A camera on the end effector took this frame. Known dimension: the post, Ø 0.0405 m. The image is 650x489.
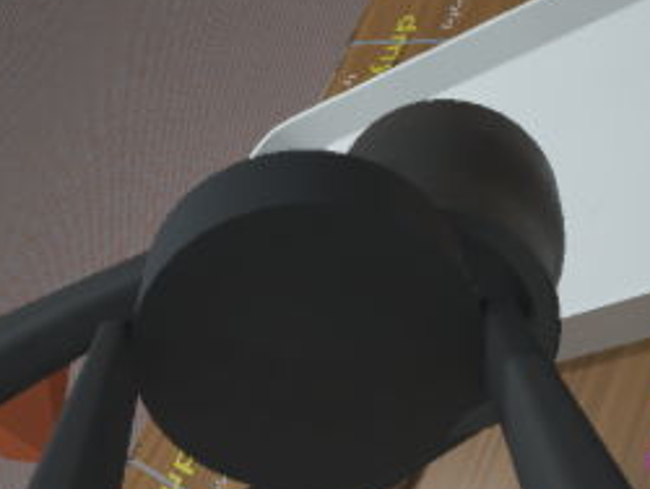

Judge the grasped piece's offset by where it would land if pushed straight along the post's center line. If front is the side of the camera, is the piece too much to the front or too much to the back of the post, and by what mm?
Too much to the front, 6.2 mm.
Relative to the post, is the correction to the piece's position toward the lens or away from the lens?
Away from the lens
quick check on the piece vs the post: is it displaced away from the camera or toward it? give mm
toward the camera, 6.2 mm
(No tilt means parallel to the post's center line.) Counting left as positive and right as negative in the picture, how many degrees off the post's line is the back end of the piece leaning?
-15°
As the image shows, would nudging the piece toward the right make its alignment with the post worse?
No
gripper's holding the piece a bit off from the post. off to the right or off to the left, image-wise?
to the left
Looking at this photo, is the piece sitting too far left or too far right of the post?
It's sitting too far left.
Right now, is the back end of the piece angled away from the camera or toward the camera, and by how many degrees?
Away from the camera, 6 degrees
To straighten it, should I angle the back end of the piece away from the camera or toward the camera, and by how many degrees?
Toward the camera, 6 degrees
